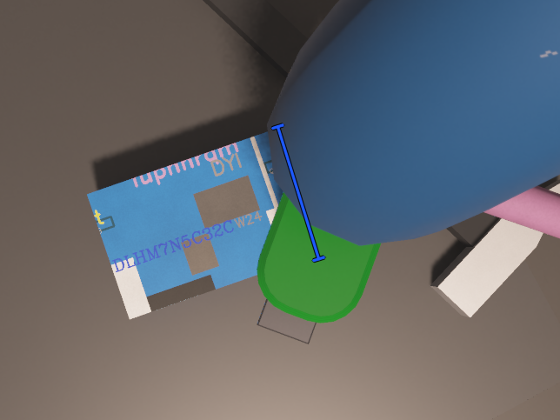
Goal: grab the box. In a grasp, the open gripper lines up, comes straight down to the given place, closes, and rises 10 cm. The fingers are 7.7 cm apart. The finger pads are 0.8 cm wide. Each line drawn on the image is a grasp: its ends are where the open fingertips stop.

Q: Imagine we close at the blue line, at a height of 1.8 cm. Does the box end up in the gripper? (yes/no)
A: yes
